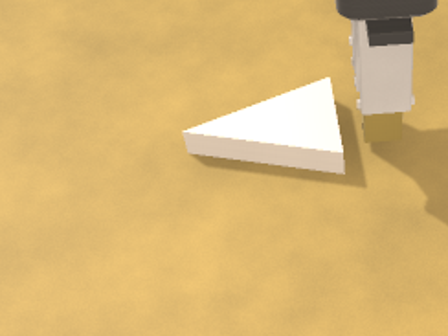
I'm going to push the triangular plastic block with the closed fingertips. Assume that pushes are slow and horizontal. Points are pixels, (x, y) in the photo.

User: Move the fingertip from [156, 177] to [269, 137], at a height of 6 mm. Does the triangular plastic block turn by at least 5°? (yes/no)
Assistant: yes
